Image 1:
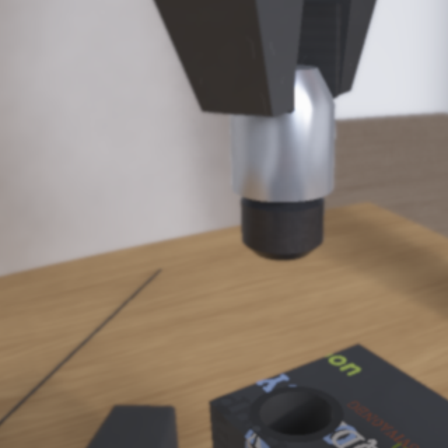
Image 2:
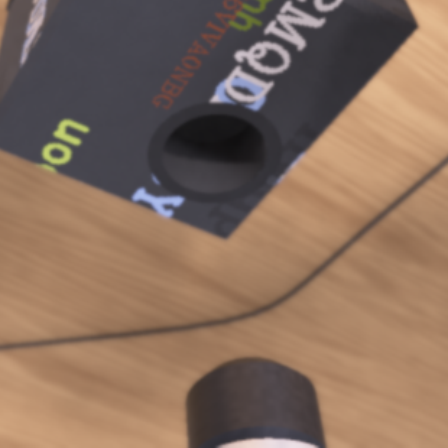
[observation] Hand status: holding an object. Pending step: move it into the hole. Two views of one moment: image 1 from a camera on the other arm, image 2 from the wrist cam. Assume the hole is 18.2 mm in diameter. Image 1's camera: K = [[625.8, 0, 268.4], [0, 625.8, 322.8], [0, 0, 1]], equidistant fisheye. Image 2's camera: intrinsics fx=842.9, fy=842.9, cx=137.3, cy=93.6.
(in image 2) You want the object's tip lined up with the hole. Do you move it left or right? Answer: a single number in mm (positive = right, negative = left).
-1.2

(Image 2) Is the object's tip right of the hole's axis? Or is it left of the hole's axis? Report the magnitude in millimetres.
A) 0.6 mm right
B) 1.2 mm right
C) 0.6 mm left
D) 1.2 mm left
B

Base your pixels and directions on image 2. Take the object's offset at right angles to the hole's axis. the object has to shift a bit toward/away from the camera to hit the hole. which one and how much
toward, 3.4 mm

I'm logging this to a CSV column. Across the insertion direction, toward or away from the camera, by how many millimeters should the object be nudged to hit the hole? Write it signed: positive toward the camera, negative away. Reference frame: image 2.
3.4
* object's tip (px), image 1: (282, 250)
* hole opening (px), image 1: (296, 412)
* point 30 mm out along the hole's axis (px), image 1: (298, 303)
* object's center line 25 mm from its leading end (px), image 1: (282, 134)
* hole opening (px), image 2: (214, 154)
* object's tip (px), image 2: (248, 384)
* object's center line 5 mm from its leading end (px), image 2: (252, 418)
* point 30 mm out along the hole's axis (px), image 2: (229, 293)
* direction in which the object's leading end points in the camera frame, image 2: [0.00, -0.61, 0.79]
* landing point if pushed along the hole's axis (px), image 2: (223, 168)
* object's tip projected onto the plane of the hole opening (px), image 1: (282, 413)
